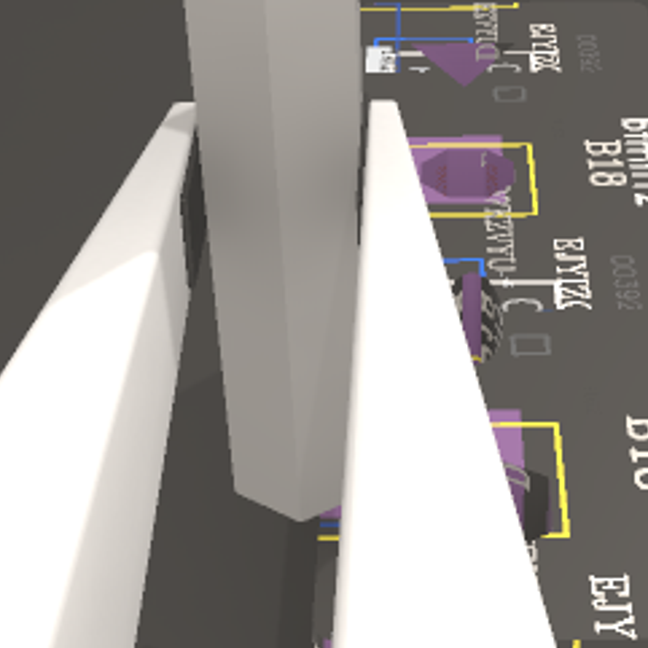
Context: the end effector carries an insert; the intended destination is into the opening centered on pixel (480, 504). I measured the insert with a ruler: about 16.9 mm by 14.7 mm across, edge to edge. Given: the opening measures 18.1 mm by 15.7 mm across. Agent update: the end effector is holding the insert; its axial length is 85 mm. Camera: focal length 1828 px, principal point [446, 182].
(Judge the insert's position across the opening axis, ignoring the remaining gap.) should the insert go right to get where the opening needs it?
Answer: yes
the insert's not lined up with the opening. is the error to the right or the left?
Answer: to the left
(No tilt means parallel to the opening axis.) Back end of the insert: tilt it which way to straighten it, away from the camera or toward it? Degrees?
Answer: Away from the camera, 8°
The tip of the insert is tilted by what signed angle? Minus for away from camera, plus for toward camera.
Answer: -8°
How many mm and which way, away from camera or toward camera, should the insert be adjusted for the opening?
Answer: 1.4 mm toward the camera.
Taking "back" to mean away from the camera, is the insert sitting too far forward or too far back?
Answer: too far back
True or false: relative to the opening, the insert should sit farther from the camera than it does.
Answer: False
